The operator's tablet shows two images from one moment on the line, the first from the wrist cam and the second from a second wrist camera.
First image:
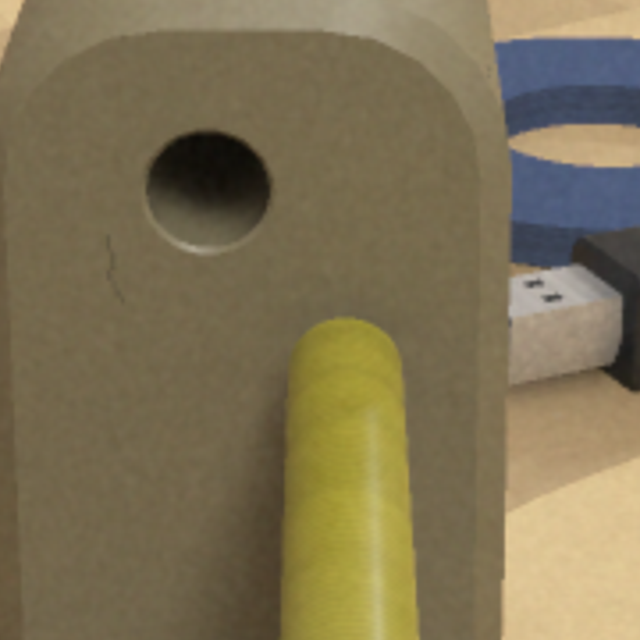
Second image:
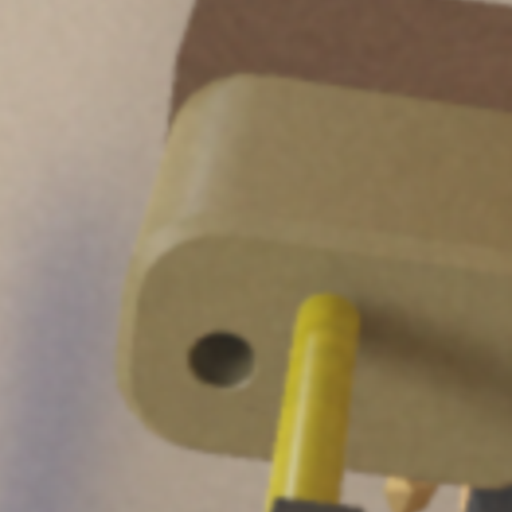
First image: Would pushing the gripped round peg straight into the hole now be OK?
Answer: No. Shift the gripped round peg 8.2 mm left and 9.5 mm closer to the camera. Then slide it straight in.
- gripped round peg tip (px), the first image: (345, 370)
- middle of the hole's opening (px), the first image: (207, 192)
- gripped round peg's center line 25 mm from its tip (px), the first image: (348, 595)
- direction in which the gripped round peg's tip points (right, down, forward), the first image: [-0.01, -0.31, 0.95]
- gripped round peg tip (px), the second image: (328, 320)
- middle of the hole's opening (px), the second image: (222, 361)
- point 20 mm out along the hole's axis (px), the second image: (200, 471)
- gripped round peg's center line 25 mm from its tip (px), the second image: (310, 456)
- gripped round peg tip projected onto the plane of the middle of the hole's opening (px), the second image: (329, 313)
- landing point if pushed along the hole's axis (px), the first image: (345, 358)
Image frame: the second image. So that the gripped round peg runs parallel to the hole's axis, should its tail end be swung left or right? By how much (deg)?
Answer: right, 1°
